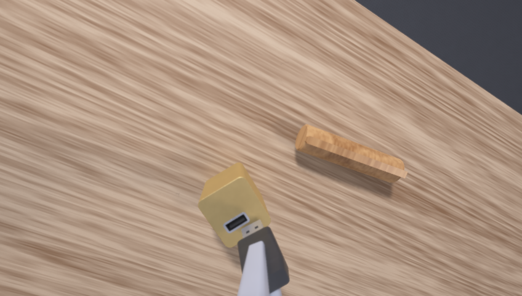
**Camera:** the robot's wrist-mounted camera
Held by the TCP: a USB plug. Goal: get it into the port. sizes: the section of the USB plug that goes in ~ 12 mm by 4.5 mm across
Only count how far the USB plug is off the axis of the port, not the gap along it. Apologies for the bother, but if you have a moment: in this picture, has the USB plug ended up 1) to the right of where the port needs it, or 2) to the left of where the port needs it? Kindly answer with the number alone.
1
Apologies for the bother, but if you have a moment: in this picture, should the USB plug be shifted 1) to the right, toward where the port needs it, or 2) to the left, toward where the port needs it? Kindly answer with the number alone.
2
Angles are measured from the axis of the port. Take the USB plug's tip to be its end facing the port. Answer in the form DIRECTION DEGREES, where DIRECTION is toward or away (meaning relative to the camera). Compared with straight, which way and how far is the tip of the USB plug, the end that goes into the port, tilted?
toward 4
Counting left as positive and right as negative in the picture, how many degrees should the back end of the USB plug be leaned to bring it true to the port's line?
4°
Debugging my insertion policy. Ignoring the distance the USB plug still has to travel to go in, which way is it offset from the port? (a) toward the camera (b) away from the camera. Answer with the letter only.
b
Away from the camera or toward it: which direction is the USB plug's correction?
Toward the camera.
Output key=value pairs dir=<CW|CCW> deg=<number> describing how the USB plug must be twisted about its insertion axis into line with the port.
dir=CCW deg=6
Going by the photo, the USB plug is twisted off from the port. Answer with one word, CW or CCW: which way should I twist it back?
CCW
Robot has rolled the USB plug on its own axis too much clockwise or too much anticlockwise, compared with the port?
clockwise
